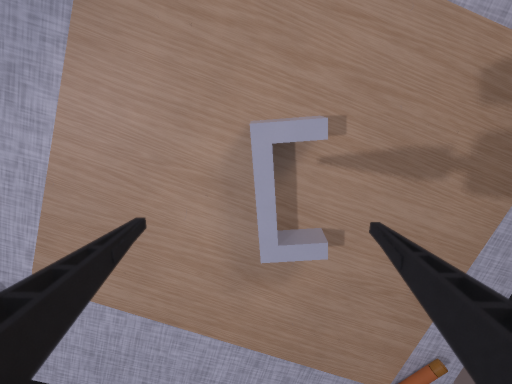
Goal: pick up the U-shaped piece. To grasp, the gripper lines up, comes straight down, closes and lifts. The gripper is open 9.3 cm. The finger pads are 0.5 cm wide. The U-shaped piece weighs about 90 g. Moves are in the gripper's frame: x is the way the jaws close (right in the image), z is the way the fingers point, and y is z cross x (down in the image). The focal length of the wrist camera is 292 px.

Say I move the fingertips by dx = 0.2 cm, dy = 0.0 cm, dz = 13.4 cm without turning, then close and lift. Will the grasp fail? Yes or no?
No
